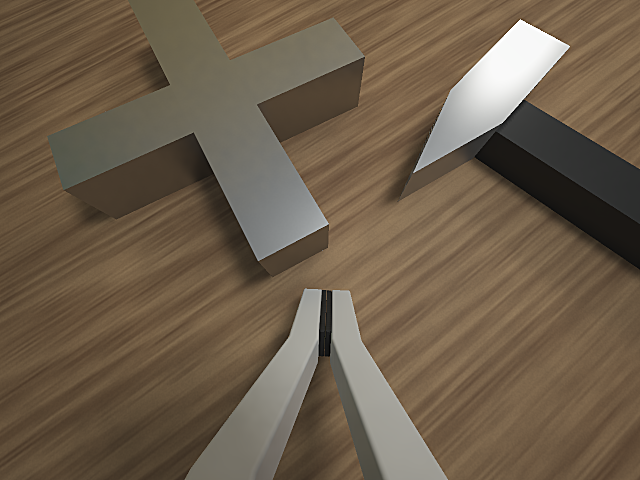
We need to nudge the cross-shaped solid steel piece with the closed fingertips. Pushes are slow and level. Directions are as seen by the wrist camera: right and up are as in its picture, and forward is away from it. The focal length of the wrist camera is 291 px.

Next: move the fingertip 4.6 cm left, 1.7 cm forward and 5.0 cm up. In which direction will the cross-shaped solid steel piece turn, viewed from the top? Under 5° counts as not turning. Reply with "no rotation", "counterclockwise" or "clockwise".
clockwise

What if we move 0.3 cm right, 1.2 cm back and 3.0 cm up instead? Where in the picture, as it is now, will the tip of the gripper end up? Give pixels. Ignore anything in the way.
(335, 228)

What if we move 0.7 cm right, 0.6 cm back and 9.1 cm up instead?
(344, 72)

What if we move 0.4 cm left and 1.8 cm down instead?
(316, 343)

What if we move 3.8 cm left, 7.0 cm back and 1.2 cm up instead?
(118, 314)

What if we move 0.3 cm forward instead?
(326, 299)
